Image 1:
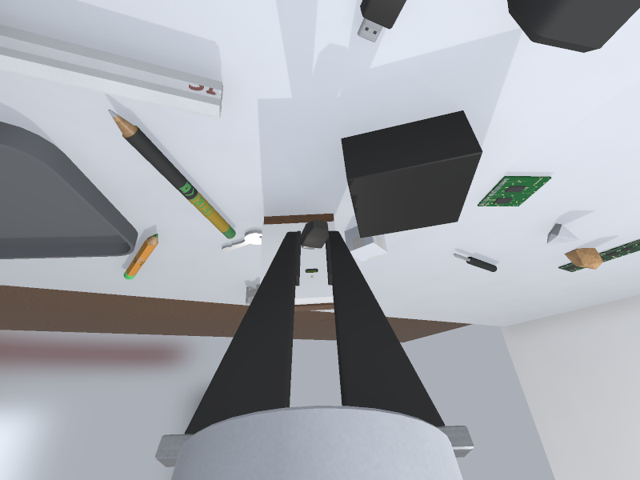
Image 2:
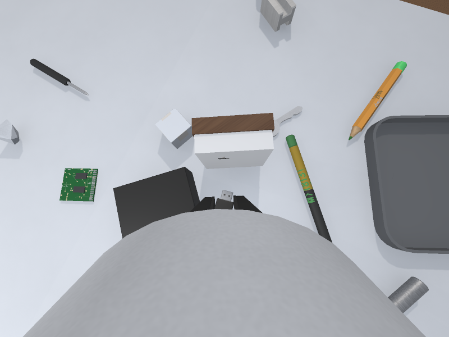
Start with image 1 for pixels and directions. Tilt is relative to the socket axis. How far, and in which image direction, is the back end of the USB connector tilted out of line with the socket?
17° to the right
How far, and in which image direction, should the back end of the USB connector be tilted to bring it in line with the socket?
17° to the left
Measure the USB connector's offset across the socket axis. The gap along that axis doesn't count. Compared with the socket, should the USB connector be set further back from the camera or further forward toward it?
Further forward
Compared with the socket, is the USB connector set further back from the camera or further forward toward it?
Further back
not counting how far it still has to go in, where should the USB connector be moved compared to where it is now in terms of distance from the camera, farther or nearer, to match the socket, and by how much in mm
nearer, 4.7 mm
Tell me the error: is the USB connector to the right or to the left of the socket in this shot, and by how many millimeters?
To the left, 1.8 millimeters
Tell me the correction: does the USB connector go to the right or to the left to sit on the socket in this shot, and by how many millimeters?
To the right, 1.8 millimeters
